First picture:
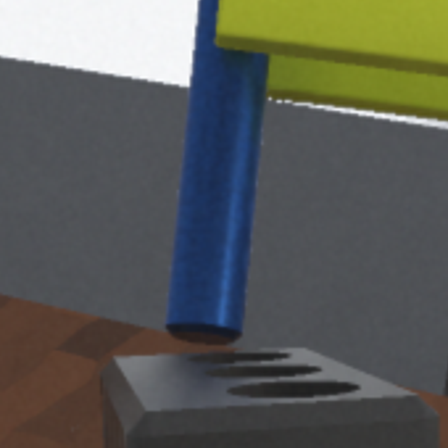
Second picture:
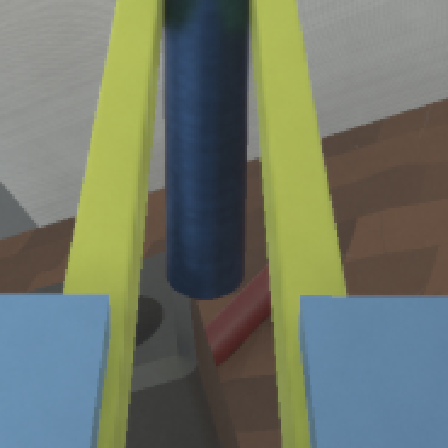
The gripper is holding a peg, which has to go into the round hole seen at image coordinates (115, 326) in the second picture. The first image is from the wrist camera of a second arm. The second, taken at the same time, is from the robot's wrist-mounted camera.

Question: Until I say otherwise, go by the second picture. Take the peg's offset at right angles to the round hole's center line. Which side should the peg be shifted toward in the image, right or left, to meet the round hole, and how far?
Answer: Left, 15.2 mm

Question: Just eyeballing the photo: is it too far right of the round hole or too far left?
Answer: It's too far right.
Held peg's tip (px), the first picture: (202, 338)

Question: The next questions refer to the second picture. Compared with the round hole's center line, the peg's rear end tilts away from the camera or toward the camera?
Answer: Toward

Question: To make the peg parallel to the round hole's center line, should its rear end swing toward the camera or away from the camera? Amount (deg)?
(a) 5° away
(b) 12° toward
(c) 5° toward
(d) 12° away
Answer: d
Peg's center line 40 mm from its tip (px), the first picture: (227, 91)

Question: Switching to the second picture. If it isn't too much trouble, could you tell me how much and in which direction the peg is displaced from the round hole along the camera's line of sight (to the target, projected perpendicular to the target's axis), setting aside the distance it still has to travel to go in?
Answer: 1.5 mm away from the camera

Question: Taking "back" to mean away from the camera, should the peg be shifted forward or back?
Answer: forward
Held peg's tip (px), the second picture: (204, 278)
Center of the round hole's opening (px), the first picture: (239, 357)
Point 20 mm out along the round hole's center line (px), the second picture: (79, 209)
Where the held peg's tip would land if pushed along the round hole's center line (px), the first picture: (203, 349)
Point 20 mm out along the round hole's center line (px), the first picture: (234, 216)
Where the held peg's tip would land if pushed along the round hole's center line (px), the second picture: (207, 287)
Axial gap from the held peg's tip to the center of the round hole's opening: 1.6 mm
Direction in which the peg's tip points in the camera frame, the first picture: [-0.10, 0.99, -0.07]
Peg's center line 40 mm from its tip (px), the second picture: (206, 51)

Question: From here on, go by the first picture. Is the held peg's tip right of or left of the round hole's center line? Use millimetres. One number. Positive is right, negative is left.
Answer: -5.4

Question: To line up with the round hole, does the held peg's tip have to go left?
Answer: No
